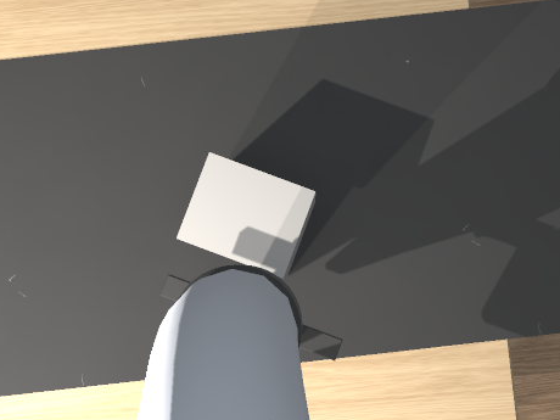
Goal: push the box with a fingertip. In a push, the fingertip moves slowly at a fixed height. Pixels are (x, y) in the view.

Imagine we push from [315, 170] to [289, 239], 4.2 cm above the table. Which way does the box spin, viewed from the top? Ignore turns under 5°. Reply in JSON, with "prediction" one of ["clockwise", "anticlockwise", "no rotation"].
{"prediction": "clockwise"}
